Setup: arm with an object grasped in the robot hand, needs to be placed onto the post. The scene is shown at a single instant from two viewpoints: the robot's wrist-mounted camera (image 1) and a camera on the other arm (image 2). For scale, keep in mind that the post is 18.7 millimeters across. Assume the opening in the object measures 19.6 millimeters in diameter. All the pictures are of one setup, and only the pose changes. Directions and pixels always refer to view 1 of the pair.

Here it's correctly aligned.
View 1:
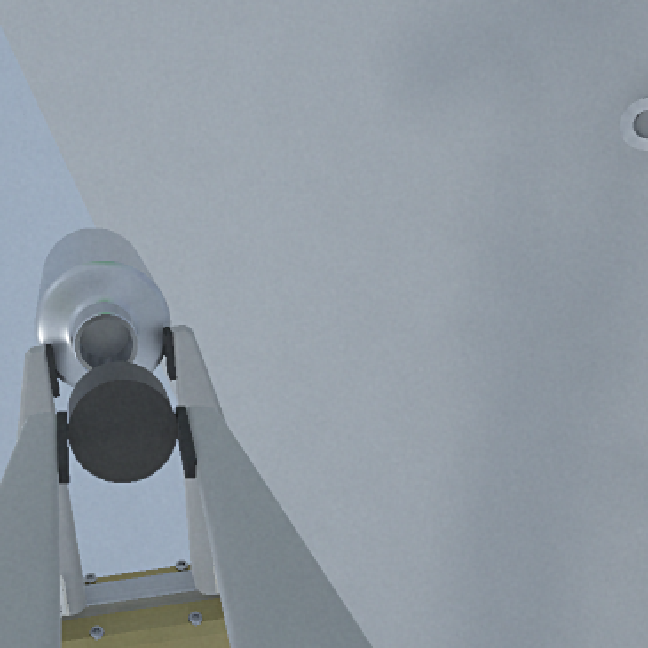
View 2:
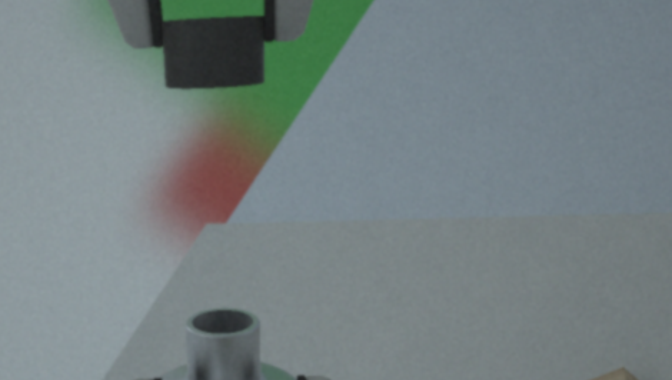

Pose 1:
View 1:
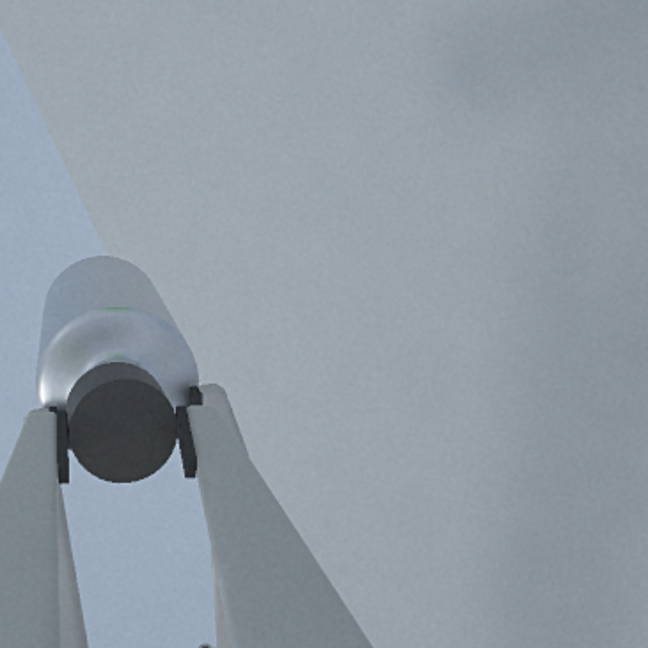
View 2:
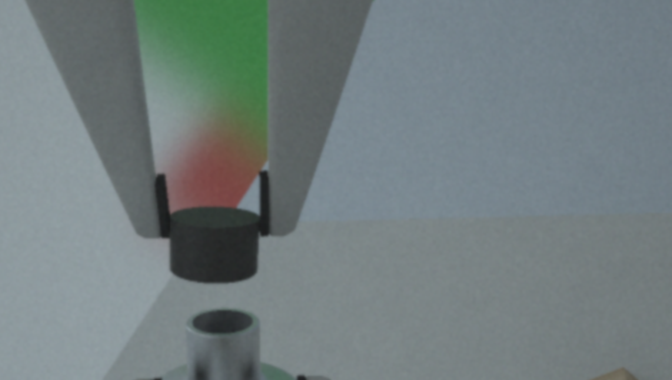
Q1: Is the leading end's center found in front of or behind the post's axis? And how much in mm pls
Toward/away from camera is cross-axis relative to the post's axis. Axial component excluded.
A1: in front, 5 mm
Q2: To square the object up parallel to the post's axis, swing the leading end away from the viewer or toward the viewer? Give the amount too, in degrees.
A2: toward, 0.2 deg
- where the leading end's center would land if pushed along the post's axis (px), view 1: (112, 394)

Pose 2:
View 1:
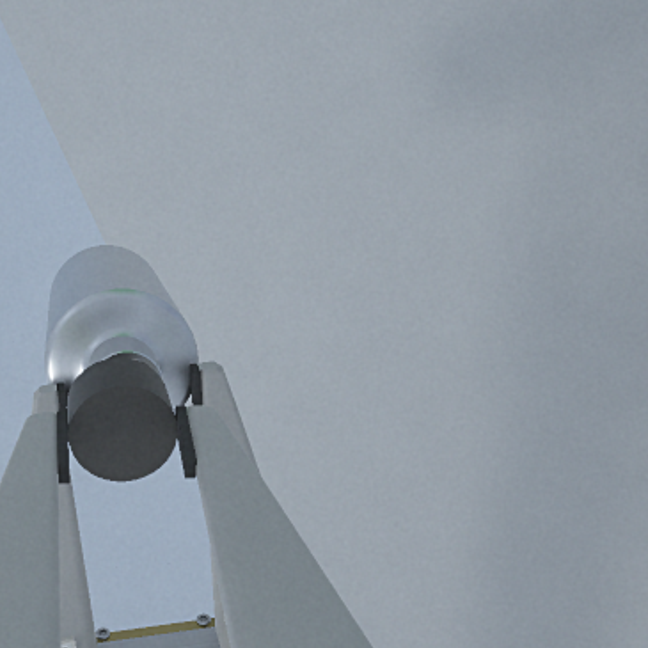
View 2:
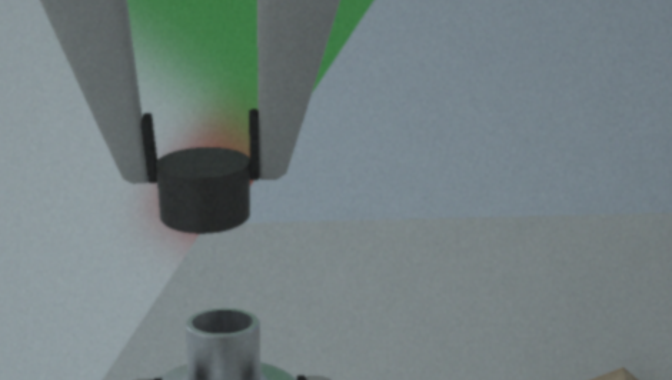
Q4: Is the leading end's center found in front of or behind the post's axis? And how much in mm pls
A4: in front, 5 mm
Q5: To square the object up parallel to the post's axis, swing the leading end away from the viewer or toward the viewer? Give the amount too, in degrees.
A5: away, 9.2 deg
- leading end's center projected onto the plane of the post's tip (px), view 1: (111, 370)

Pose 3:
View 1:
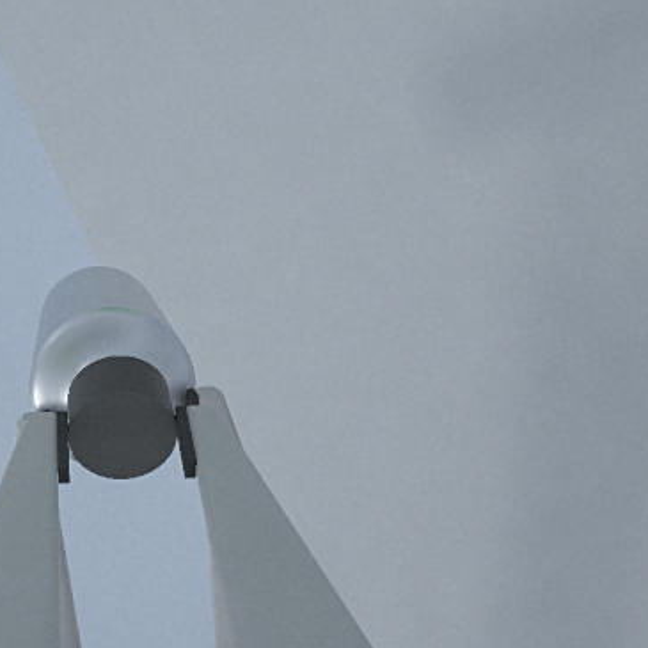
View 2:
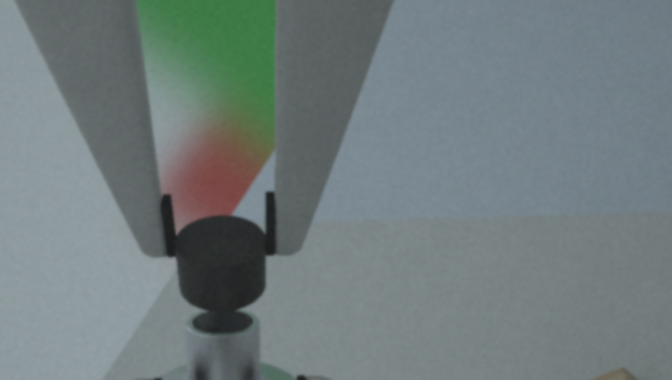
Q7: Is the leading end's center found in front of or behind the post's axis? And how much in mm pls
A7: in front, 6 mm
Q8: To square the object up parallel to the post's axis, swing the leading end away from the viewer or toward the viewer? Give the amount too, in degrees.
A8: away, 18.4 deg
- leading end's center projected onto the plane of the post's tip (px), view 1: (116, 389)

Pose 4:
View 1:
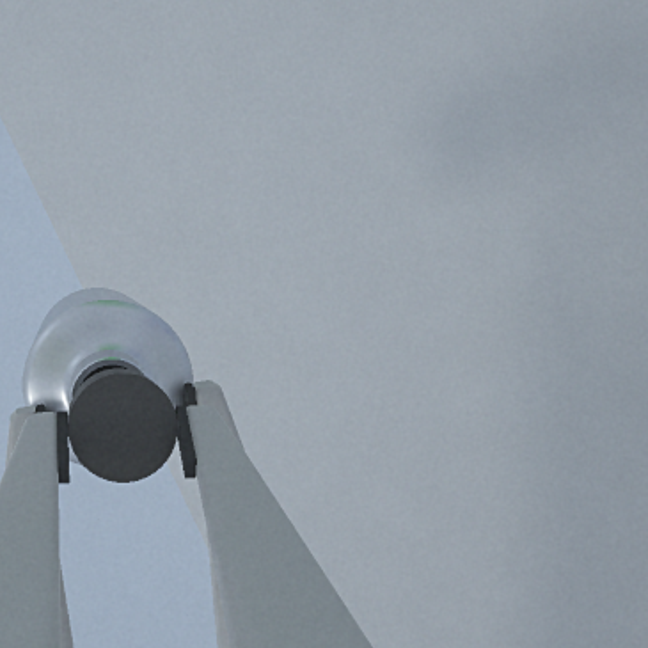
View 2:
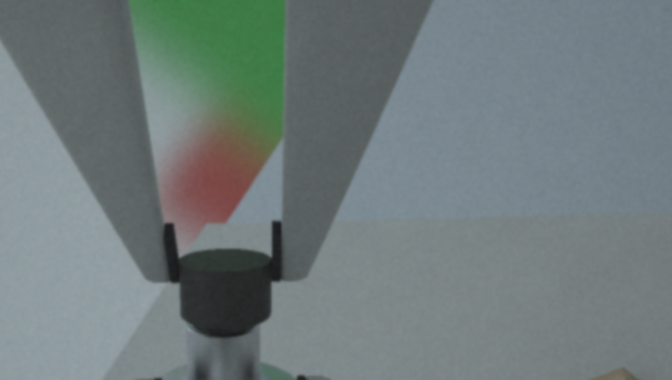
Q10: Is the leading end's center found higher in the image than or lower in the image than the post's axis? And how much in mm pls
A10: lower, 4 mm
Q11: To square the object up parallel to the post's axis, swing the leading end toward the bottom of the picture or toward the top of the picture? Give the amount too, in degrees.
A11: up, 3.3 deg
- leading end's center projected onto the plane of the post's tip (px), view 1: (117, 416)

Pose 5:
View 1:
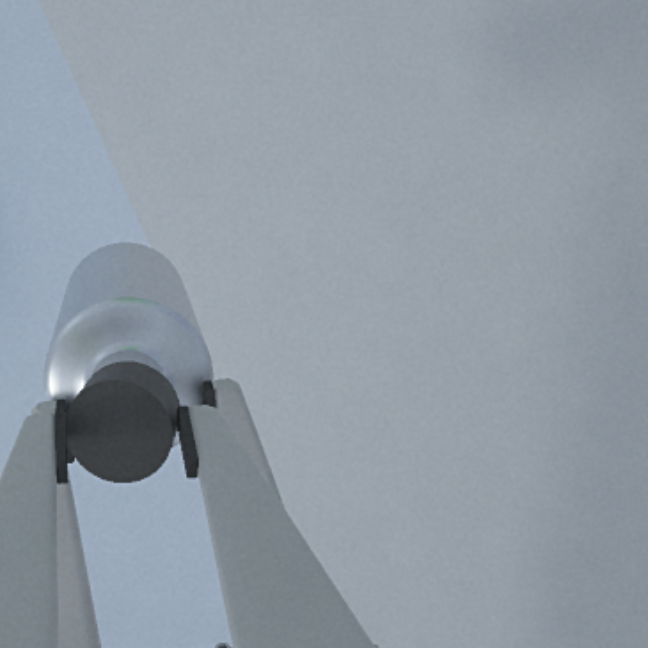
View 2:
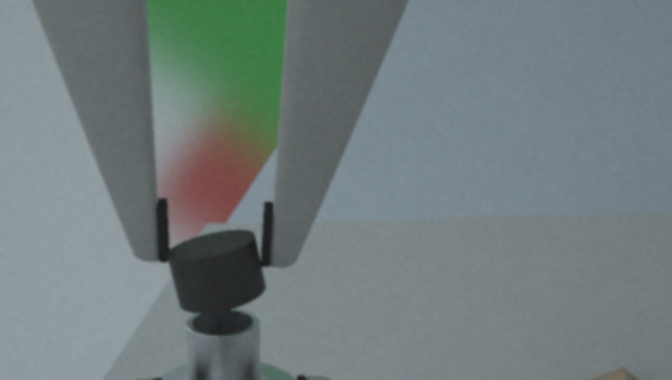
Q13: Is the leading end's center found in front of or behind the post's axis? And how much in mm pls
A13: in front, 2 mm
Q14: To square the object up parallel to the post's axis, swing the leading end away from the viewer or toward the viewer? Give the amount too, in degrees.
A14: toward, 0.6 deg
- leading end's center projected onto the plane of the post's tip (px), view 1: (129, 400)
